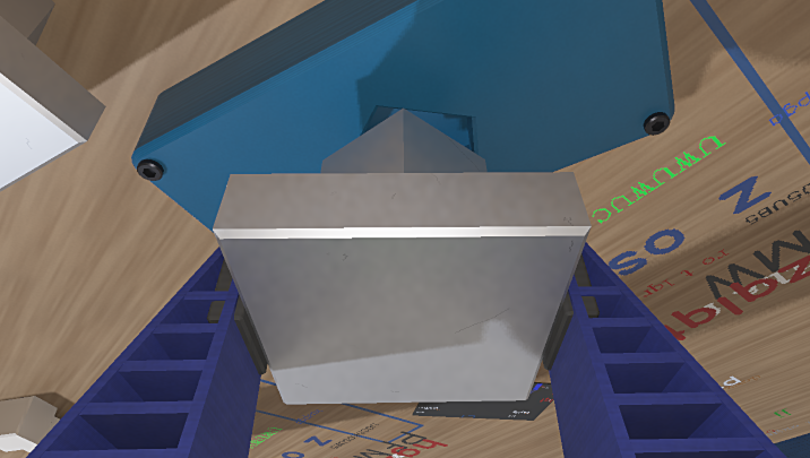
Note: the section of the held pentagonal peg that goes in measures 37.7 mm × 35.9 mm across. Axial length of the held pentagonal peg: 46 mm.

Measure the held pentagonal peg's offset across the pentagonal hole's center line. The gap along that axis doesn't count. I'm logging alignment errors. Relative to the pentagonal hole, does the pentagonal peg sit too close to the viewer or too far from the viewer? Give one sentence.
It sits too close to the viewer.
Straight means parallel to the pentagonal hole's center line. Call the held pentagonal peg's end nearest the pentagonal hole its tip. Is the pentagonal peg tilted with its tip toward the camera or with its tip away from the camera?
It's tilted 1.9° with its tip away from the camera.
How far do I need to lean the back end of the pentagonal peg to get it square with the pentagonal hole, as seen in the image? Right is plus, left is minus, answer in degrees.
2.0°
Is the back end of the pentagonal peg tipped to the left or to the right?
left
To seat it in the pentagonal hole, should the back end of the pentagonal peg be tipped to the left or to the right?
right
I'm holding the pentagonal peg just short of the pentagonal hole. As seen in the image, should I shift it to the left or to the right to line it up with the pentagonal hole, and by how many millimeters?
To the right, 3.0 mm
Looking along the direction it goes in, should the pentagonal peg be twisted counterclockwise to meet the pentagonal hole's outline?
Yes.
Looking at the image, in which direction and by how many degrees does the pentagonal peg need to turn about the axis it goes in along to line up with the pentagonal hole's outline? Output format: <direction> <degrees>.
counterclockwise 26.8
